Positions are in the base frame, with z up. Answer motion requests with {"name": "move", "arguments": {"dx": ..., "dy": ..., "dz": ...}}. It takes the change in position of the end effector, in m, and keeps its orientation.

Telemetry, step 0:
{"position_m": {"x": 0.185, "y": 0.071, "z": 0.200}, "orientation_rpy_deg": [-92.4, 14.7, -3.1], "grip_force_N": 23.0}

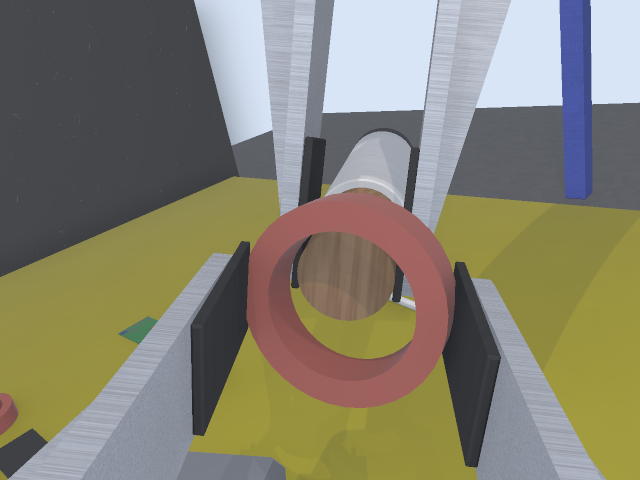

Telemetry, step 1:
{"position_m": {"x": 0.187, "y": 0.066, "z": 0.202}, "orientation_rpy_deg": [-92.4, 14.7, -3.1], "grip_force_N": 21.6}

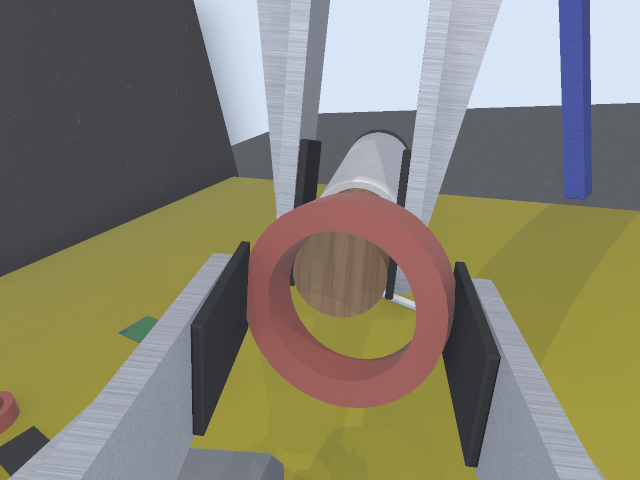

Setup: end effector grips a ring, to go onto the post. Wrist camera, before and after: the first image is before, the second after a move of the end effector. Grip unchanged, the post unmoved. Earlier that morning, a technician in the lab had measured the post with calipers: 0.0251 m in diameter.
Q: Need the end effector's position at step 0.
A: {"x": 0.185, "y": 0.071, "z": 0.200}
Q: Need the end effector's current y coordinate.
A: 0.066
